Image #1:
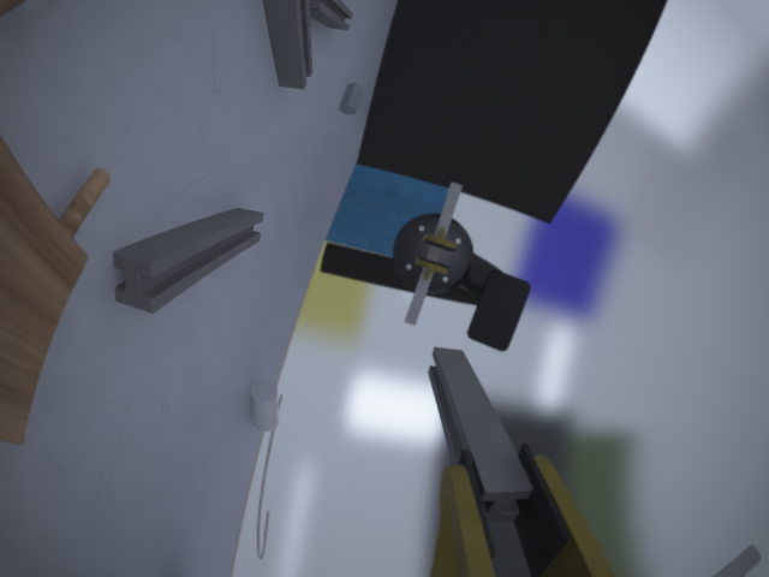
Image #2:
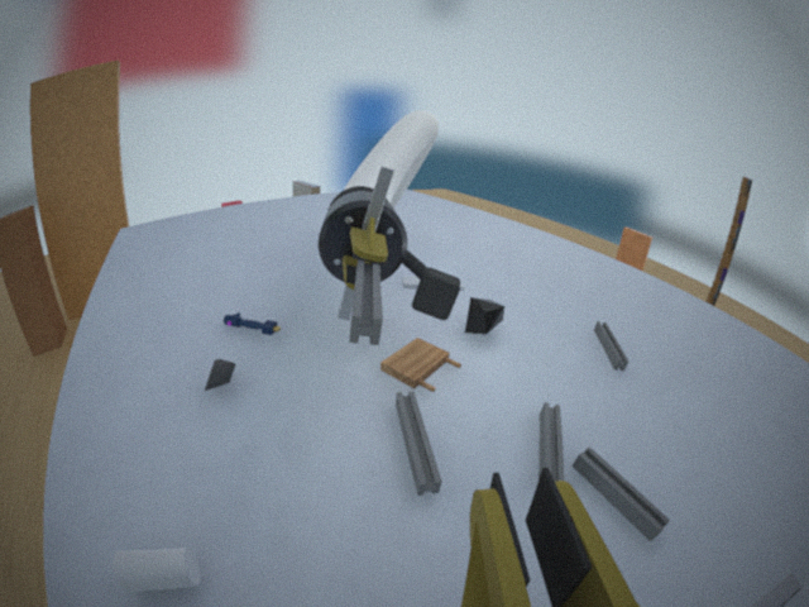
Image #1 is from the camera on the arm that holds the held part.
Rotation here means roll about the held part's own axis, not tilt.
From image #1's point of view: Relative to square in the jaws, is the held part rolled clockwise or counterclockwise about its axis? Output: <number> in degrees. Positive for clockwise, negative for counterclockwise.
8.9
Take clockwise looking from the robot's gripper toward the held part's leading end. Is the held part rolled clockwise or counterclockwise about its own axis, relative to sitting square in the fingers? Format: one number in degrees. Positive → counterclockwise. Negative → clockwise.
-8.9
